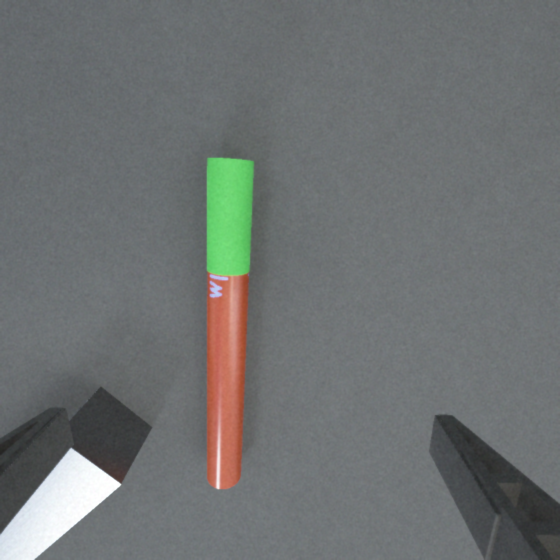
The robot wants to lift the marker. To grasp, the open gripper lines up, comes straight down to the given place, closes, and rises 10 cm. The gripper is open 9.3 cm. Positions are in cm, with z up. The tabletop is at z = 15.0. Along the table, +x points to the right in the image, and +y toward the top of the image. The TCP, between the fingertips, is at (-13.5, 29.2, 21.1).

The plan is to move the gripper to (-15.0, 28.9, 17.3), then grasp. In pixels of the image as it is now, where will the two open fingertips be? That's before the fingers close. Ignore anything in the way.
(95, 360) and (345, 364)

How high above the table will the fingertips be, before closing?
2.3 cm

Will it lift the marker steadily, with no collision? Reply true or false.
false
